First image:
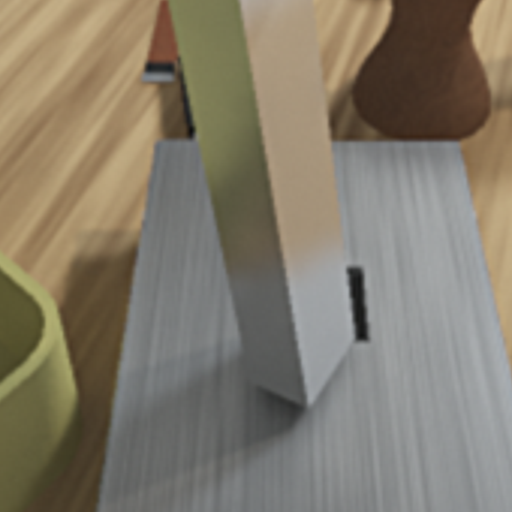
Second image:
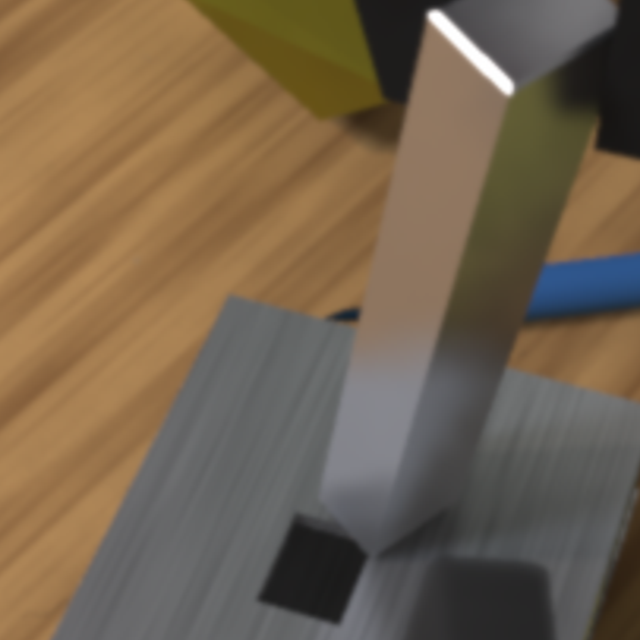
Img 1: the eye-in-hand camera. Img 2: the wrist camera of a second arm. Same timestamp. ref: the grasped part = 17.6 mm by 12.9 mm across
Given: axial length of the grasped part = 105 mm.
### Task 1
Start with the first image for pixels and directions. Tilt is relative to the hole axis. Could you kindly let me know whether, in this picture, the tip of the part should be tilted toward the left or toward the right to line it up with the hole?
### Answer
The tip should be tilted toward the left.

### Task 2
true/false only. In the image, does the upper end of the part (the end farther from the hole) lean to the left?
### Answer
true

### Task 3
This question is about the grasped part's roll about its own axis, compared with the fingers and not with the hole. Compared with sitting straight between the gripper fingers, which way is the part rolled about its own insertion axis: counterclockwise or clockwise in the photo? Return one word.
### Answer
clockwise

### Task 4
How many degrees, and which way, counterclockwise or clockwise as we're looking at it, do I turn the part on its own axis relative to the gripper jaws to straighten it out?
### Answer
32 degrees counterclockwise

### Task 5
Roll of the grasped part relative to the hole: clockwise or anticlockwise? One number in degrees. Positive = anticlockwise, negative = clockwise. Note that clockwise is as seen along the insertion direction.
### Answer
-32

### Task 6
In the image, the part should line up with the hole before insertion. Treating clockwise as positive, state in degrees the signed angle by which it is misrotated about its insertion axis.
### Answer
+32°

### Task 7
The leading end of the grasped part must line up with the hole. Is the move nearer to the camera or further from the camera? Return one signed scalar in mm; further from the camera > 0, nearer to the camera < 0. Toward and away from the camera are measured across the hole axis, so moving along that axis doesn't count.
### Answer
15.1

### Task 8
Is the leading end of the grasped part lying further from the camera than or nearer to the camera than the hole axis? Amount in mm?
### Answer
nearer, 15.1 mm

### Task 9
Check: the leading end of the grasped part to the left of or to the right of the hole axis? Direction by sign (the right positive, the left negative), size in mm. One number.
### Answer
-5.3

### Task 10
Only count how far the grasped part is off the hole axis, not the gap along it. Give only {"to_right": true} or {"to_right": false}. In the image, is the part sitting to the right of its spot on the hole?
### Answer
{"to_right": false}

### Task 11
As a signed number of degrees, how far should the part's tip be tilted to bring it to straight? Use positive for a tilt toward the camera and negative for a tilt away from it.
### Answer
-6°

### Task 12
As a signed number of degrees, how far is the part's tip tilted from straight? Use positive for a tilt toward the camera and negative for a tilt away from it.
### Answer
+6°
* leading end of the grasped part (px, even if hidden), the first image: (303, 361)
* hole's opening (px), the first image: (333, 302)
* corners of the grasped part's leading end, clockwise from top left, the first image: (299, 320), (351, 341), (308, 407), (254, 382)
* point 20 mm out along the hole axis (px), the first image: (337, 237)
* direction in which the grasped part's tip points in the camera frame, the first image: [0.13, 0.86, 0.49]
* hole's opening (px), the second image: (317, 567)
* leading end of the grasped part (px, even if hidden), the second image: (387, 501)
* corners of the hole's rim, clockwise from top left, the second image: (295, 511), (377, 535), (339, 626), (255, 601)
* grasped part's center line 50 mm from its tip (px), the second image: (442, 316)
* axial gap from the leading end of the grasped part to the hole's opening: 1.7 mm
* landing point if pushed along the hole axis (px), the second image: (387, 508)
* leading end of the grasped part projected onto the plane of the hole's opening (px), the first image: (303, 366)

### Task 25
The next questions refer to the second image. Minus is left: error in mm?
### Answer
10.1 mm
